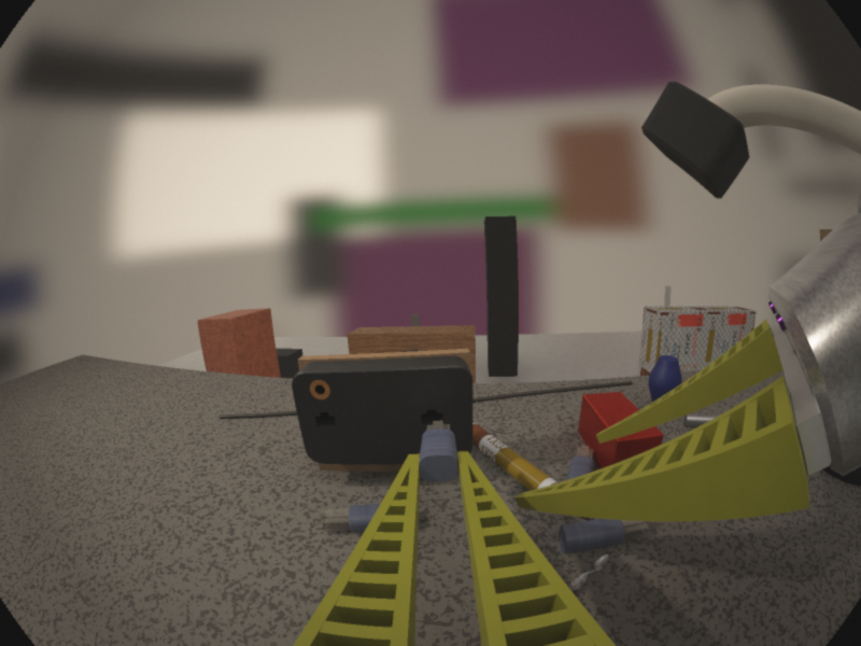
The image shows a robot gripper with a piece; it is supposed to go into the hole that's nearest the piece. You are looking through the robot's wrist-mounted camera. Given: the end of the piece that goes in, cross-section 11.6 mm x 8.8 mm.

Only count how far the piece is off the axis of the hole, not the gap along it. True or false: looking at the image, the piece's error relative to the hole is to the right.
True

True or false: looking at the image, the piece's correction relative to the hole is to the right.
False

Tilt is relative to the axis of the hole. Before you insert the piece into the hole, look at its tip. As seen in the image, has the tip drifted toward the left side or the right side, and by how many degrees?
The right side, 2 degrees

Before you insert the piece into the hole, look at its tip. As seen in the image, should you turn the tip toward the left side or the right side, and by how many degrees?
The left side, 2 degrees

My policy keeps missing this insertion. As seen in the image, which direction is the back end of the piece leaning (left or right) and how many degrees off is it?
Left, 2 degrees

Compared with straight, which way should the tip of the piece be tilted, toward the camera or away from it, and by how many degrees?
Toward the camera, 11°

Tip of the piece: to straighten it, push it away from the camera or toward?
Toward

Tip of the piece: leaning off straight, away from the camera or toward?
Away
